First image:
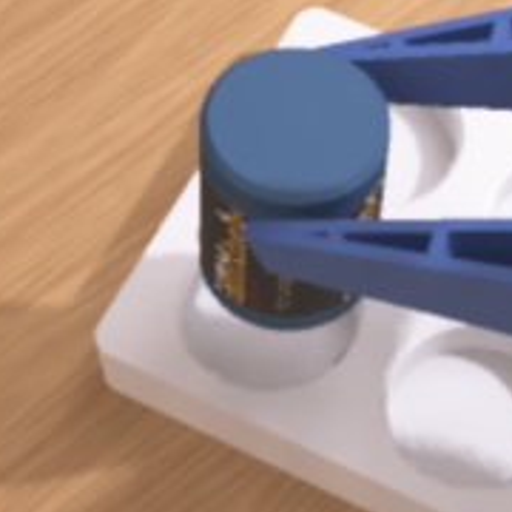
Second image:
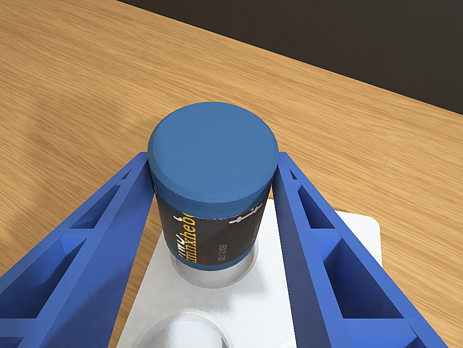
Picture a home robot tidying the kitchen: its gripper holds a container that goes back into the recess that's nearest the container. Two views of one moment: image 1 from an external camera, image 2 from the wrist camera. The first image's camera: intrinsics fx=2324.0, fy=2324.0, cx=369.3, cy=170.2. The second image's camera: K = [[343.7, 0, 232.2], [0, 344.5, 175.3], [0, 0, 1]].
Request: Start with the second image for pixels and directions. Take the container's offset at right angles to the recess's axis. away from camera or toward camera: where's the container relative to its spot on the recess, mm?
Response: toward camera, 6 mm

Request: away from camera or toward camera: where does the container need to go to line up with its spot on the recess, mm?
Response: away from camera, 6 mm

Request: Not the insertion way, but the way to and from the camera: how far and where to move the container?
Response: 6 mm farther from the camera

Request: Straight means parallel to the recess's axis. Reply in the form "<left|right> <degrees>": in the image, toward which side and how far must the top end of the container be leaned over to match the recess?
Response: left 3.6

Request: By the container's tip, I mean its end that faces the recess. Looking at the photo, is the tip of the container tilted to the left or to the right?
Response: To the left.

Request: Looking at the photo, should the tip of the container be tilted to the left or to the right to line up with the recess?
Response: To the right.

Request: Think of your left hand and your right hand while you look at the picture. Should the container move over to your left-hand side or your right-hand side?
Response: It should move over to the right-hand side.

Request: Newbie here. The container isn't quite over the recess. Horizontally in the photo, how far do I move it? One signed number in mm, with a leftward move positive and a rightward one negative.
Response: -1 mm

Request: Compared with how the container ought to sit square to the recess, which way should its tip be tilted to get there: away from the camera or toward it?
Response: Toward it
